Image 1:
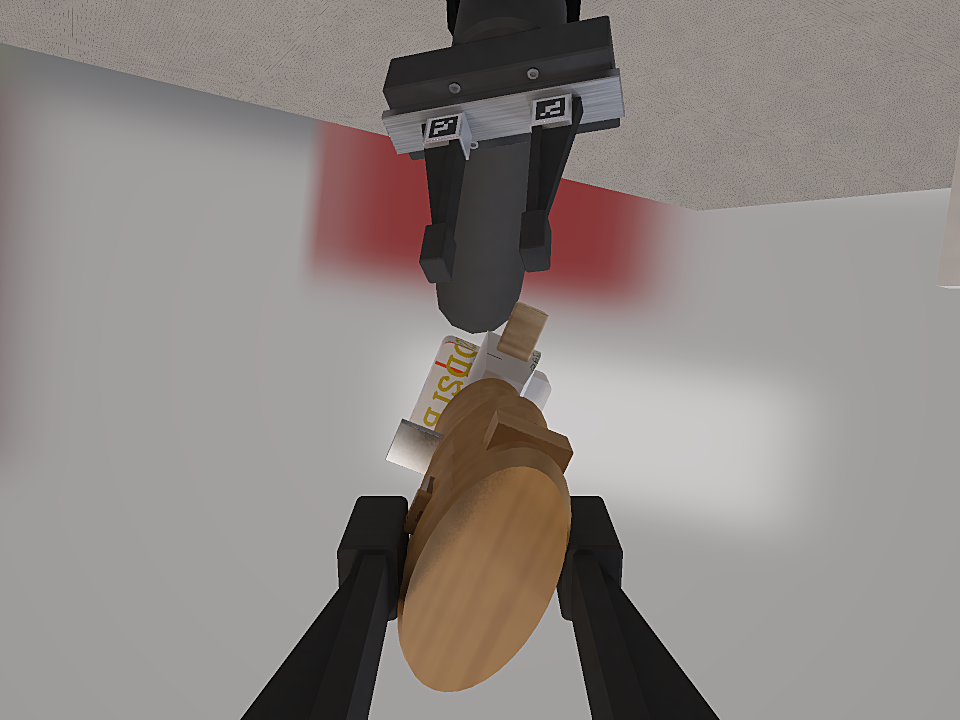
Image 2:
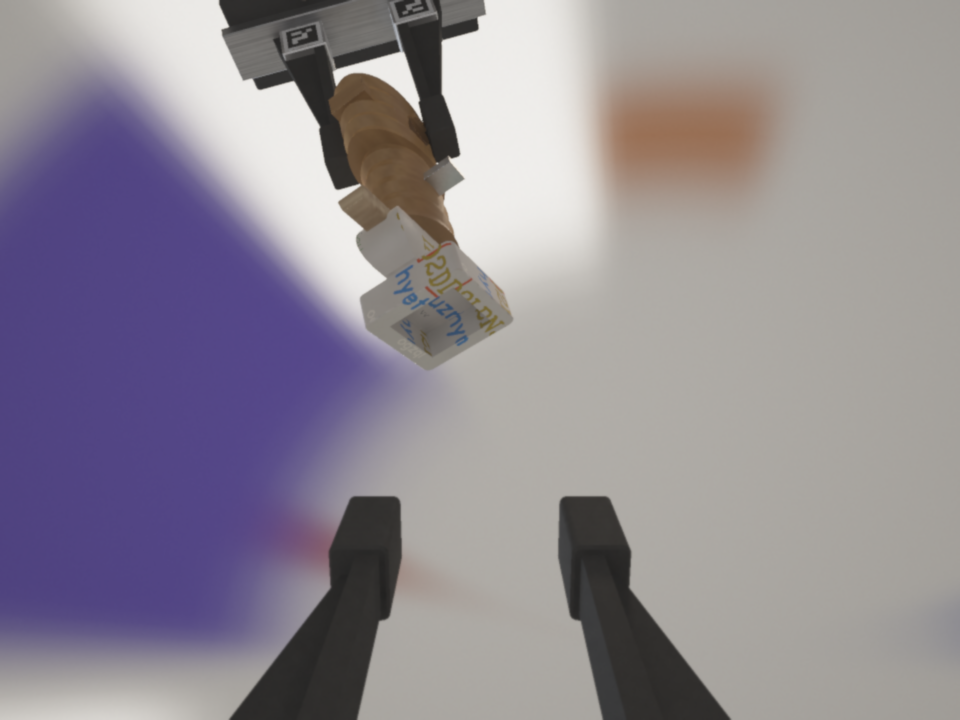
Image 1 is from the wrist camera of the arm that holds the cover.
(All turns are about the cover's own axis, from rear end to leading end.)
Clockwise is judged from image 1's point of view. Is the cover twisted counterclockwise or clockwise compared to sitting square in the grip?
clockwise
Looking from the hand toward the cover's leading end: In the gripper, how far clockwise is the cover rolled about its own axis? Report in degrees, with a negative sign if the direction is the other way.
23
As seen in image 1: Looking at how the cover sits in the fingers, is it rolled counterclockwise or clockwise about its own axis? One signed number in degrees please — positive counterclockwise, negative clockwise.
-23
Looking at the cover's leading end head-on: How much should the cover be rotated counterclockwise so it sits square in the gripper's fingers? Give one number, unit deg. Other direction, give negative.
-23
